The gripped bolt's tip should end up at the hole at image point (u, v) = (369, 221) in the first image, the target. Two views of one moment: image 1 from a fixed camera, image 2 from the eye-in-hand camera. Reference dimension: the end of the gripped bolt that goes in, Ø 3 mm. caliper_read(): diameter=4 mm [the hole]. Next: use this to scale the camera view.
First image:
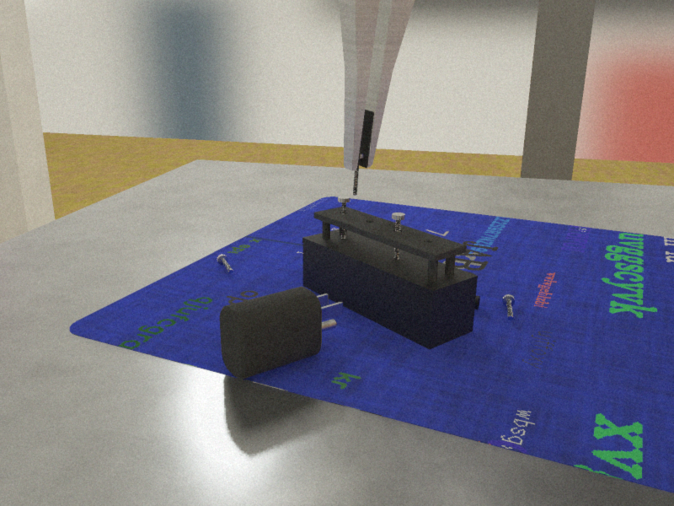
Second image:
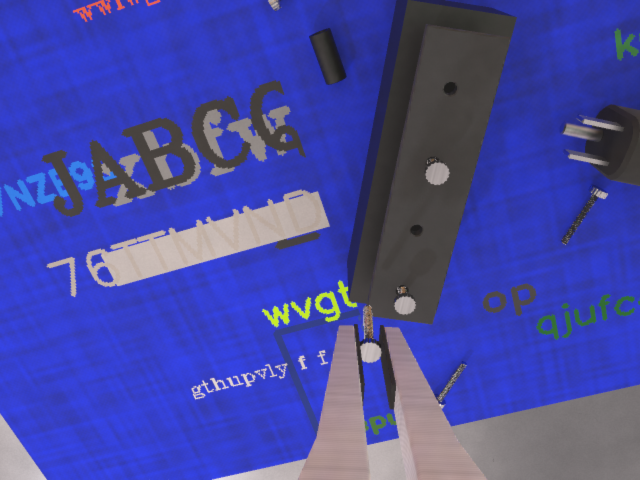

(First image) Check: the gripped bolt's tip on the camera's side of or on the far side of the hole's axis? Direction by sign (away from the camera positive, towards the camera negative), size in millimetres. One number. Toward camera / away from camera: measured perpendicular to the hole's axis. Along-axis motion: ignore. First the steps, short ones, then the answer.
The first image: tip at [354, 194], hole at [369, 221]
The second image: tip at [367, 308], hole at [416, 230]
Let g be the gap along the axis, d the offset away from the first image's camera, and s the offset to the right in the first image
s ≈ -9.2 mm
In the first image it looks 16.1 mm out along the axis: 0.96 g + 0.28 d = 16.1
In the second image it looks -22.9 mm across the axis (right is positive): -0.93 d - 0.37 s = -22.9
Solving: g = 8.5 mm, d = 28.3 mm
So: 28.3
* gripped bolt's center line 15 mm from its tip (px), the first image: [356, 171]
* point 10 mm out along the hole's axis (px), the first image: [370, 204]
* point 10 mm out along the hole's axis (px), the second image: [420, 243]
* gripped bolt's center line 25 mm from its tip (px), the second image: [369, 350]
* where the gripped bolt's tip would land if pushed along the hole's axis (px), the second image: [366, 295]
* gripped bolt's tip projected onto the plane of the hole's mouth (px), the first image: [354, 208]
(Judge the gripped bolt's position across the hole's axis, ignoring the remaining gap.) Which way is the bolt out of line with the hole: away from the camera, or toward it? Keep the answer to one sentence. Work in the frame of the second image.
It is out of line away from the camera.
